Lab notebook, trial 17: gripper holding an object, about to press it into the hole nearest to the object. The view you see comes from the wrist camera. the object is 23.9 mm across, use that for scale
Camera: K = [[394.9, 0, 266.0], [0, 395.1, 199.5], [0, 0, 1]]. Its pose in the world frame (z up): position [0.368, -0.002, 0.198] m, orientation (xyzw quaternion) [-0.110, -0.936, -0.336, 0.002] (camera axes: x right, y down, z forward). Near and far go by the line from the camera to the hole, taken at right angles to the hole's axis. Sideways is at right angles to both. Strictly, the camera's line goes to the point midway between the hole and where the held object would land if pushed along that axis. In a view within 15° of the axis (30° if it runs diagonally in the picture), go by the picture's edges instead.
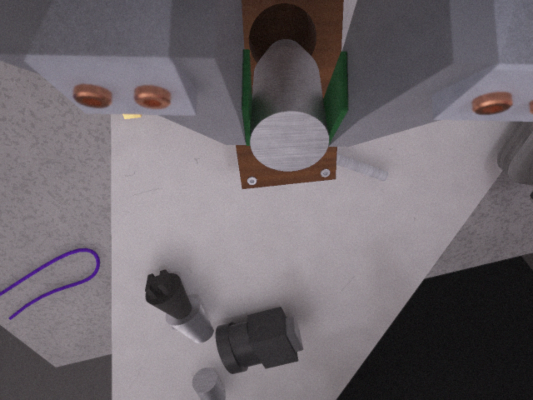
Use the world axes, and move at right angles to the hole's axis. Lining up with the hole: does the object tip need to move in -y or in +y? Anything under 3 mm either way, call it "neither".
-y
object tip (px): (285, 57)
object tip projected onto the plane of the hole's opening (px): (284, 55)
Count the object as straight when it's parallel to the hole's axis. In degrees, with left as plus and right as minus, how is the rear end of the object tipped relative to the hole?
+7.9°
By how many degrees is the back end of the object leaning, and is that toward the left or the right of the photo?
7.9°, toward the left.
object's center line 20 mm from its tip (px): (286, 87)
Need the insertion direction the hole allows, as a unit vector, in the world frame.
[0.00, 0.00, -1.00]
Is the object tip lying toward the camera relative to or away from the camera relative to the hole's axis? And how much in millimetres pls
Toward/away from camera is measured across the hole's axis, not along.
5.6 mm away
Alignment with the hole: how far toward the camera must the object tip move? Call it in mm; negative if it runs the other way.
5.6
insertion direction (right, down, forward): [-0.08, -0.63, 0.77]
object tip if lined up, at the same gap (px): (283, 42)
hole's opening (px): (282, 40)
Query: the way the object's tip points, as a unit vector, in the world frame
[-0.12, -0.16, -0.98]
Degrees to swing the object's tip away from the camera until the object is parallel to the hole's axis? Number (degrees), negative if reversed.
8.2
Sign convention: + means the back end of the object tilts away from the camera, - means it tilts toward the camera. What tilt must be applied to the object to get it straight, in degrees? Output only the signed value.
-8.2
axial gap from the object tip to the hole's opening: 2.2 mm
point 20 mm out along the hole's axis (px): (289, 58)
